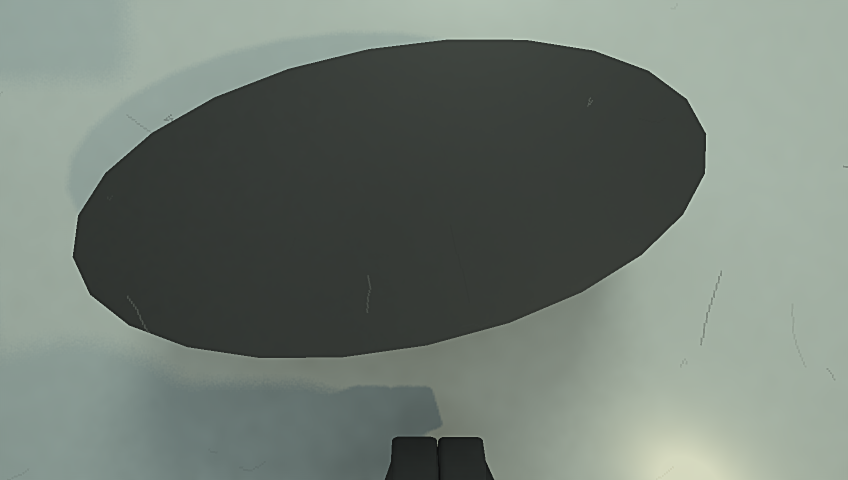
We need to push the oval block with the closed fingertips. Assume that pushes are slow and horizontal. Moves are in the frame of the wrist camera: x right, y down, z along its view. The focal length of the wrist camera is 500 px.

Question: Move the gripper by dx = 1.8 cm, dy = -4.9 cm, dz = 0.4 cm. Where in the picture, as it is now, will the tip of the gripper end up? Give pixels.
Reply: (508, 242)

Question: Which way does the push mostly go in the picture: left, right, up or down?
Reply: up

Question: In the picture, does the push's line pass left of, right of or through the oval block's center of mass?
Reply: Right of it

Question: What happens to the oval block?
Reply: It slides, and turns counterclockwise by about 20° (seen from above).

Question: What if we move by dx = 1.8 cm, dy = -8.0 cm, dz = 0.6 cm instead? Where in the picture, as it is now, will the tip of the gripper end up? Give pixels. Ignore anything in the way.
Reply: (507, 119)
